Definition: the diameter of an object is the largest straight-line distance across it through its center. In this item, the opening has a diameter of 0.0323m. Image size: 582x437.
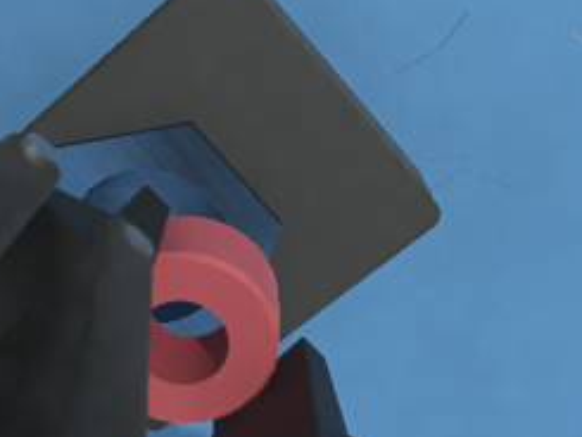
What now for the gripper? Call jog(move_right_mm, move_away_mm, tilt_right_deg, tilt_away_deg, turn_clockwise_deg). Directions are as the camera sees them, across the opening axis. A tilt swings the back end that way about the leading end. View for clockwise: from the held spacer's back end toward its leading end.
jog(-9.7, 3.6, -1, -2, 0)

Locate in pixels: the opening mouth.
[148, 248]

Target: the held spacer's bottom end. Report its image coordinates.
[189, 298]

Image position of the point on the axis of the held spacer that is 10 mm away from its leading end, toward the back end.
[184, 327]

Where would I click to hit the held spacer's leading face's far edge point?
[166, 371]

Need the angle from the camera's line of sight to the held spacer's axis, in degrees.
28

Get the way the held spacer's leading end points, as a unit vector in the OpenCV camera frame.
[0.04, -0.33, 0.94]

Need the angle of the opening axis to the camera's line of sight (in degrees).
23

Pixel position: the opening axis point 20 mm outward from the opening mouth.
[131, 292]

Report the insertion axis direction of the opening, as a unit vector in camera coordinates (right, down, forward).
[0.06, -0.29, 0.95]

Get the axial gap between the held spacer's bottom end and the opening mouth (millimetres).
23.3

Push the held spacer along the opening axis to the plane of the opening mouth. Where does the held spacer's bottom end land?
[201, 246]

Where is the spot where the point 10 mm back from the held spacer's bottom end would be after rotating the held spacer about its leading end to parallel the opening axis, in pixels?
[183, 325]
